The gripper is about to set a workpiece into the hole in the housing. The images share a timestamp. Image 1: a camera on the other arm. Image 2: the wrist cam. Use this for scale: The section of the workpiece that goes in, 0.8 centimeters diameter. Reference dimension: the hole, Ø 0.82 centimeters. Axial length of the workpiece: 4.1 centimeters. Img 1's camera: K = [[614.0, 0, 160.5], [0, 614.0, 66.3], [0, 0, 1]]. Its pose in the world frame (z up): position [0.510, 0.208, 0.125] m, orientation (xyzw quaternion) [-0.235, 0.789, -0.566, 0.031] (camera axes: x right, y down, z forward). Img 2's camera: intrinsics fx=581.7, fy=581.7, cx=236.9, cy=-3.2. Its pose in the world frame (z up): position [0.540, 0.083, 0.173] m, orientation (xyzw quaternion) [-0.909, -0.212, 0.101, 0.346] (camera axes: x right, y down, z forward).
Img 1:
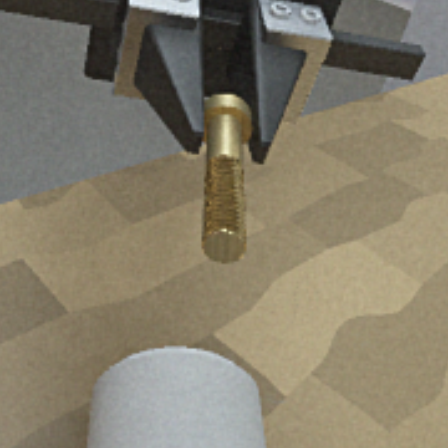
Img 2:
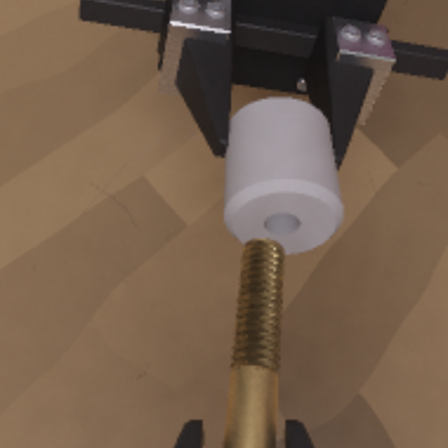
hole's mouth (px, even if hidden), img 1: (178, 386)
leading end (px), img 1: (224, 248)
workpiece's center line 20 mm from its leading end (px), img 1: (224, 174)
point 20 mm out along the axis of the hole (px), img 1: (176, 283)
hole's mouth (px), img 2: (282, 224)
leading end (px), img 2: (263, 248)
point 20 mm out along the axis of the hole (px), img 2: (288, 314)
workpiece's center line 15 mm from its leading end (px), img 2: (257, 333)
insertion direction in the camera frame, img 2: [0.00, -0.57, 0.82]
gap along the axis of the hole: 16.1 mm
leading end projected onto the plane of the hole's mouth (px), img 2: (261, 177)
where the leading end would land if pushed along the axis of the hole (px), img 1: (232, 334)
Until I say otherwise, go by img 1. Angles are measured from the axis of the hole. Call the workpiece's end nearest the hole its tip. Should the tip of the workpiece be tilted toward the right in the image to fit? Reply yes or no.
yes
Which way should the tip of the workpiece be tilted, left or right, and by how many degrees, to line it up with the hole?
Right, 5 degrees
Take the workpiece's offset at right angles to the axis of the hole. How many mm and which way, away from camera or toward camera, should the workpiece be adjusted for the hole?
14.6 mm away from the camera.
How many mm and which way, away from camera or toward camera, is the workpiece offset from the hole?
14.6 mm toward the camera.
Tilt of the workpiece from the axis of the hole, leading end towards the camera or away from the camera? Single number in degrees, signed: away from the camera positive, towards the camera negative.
-5
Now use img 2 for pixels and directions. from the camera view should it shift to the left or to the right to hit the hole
to the right
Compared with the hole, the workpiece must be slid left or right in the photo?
Right
